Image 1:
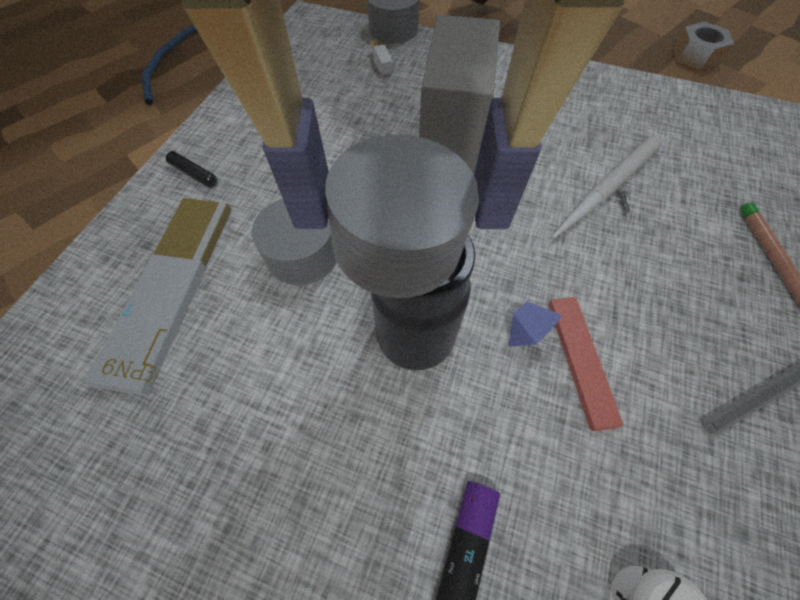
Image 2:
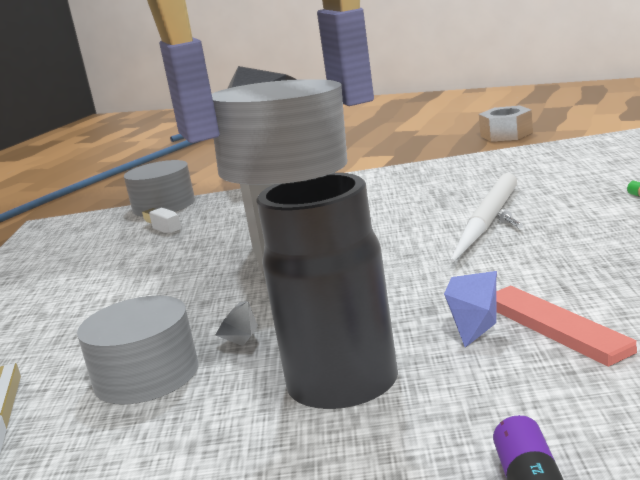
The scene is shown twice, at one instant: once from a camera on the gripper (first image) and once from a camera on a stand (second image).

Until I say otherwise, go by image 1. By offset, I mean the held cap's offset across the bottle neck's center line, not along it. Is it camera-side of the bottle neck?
Yes.

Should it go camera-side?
No.

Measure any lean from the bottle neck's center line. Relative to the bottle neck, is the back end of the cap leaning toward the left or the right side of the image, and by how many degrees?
Toward the right side, 4 degrees

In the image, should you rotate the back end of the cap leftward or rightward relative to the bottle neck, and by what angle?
Leftward, 4°

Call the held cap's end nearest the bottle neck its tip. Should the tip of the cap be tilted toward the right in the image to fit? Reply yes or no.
yes

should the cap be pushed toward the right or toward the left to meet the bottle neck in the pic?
toward the right

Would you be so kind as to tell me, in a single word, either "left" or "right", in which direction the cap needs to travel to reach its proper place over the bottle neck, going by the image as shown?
right

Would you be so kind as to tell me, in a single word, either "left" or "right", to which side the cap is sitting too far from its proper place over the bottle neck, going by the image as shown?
left
